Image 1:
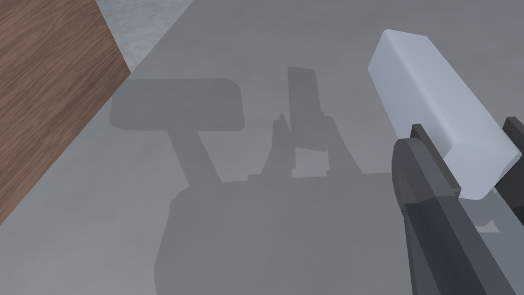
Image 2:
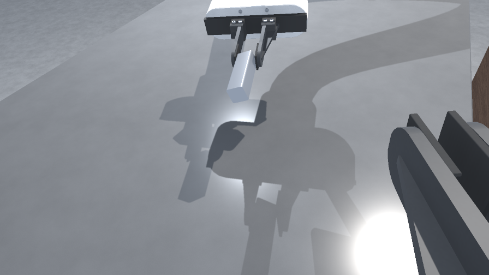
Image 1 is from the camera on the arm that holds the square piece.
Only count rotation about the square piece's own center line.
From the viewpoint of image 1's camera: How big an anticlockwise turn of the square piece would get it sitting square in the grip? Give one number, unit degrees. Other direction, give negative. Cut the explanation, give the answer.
16
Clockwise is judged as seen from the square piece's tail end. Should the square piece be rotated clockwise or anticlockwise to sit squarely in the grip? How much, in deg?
16° anticlockwise
